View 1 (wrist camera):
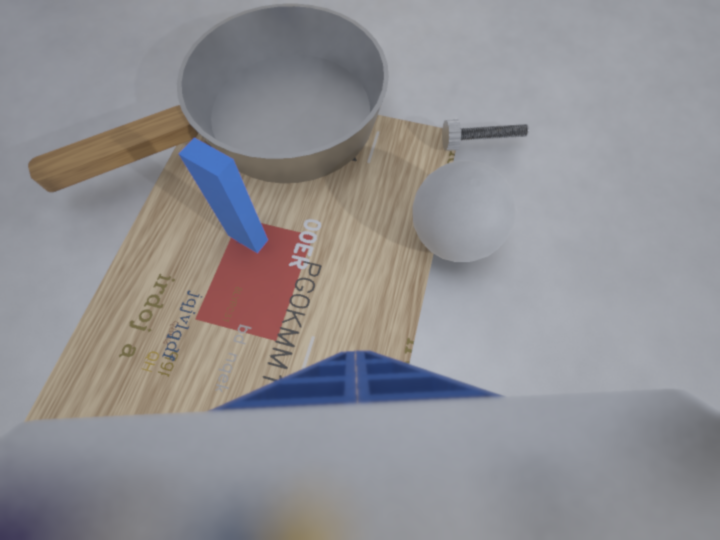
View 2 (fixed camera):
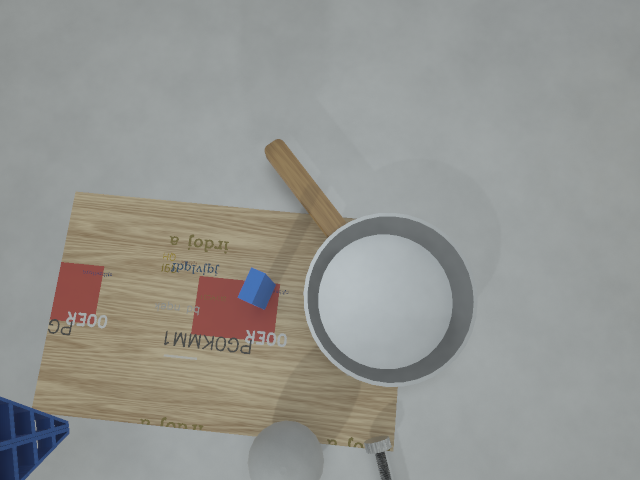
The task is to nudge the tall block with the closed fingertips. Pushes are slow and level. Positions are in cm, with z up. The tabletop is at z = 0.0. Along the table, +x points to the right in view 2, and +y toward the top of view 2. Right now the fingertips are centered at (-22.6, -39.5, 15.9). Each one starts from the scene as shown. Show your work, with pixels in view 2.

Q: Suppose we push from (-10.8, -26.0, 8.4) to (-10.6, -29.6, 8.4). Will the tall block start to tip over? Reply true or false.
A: Center of mass: (258, 290)
Path: (261, 245) to (262, 288)
The push is 8.4 cm up, and the edge of the base is 1.4 cm past the center of mass.
Tipping takes table friction over about 0.2, and most tables have more.
Answer: true

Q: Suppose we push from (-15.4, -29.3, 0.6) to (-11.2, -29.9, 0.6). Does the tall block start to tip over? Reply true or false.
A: Center of mass: (258, 290)
Path: (224, 292) to (266, 298)
The push is 0.6 cm up, and the edge of the base is 0.8 cm past the center of mass.
Tipping takes table friction over about 1.3, and most tables have less.
Answer: false
